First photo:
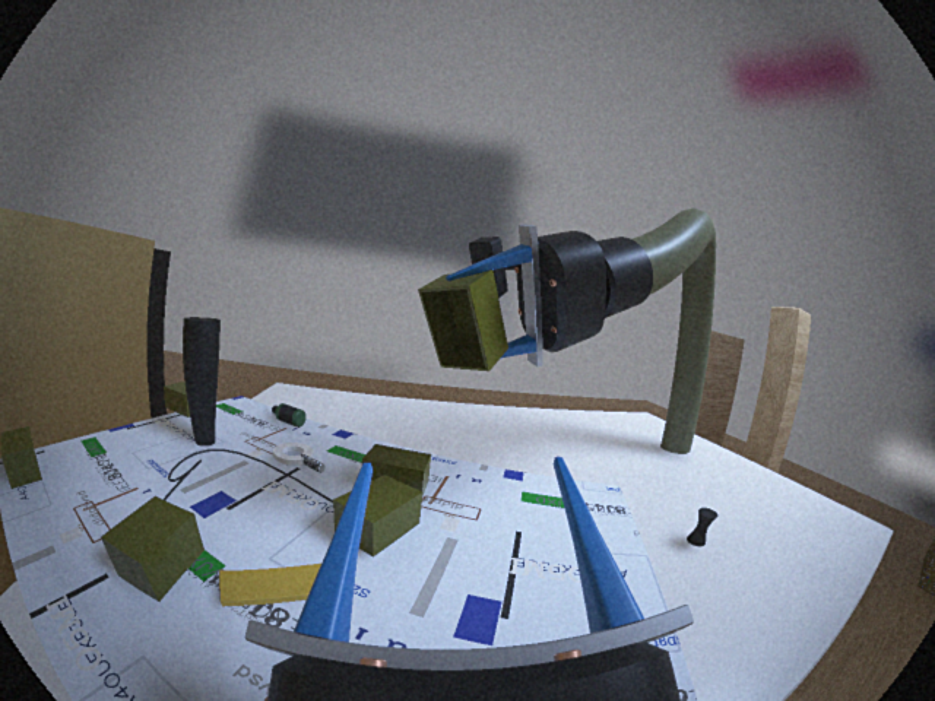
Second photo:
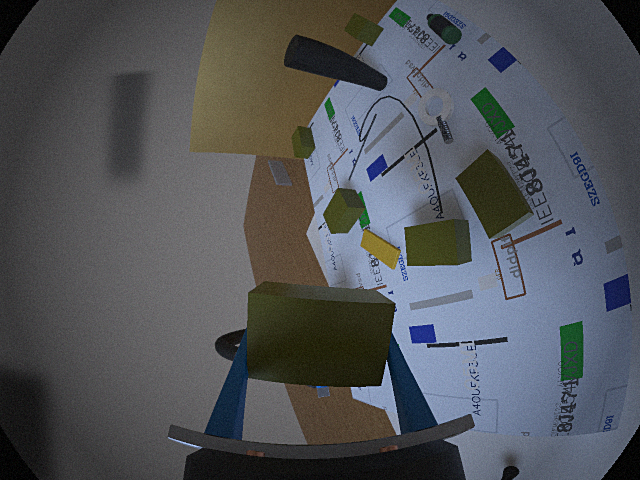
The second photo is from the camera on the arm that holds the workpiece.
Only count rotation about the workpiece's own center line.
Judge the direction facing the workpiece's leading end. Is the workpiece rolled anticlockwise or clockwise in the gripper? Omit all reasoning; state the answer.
anticlockwise
